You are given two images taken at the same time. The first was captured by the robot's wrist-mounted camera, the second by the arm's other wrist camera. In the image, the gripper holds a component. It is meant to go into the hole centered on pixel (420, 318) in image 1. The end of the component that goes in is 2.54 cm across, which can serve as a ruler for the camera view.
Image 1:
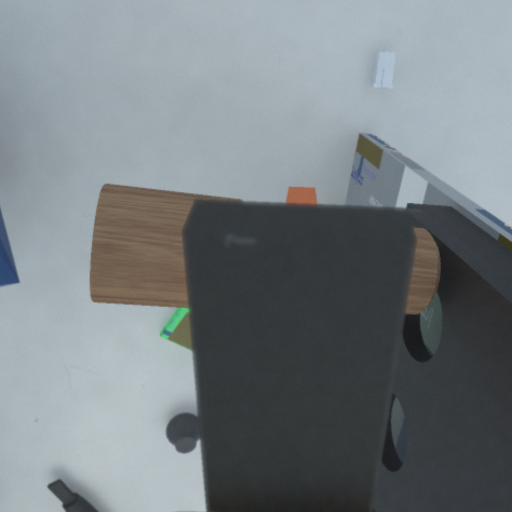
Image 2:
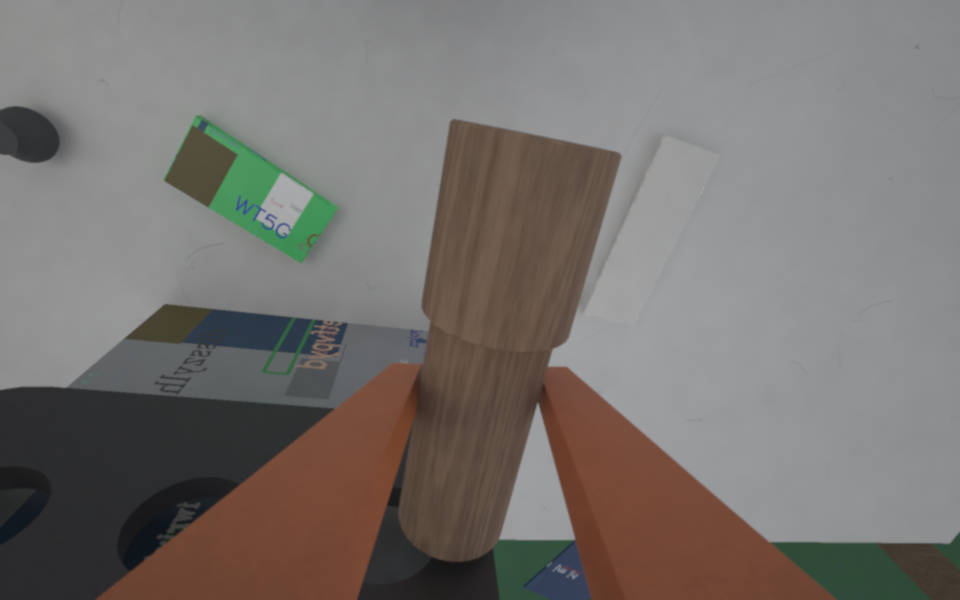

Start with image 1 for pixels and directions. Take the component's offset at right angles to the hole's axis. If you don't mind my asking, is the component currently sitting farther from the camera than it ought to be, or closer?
closer
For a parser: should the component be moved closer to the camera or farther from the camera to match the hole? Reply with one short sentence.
It should be moved farther from the camera.
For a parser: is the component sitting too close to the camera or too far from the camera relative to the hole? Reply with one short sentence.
It is too close to the camera.
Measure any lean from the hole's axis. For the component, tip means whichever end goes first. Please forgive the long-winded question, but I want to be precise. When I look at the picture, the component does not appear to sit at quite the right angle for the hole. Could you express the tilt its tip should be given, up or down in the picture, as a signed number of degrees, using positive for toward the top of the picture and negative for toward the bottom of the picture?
+3°
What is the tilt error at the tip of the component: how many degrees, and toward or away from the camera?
2° toward the camera
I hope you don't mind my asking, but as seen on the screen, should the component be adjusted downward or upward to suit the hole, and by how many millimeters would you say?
Downward, 14.2 mm
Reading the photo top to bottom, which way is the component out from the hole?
Toward the top
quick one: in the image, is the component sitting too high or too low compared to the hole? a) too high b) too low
a
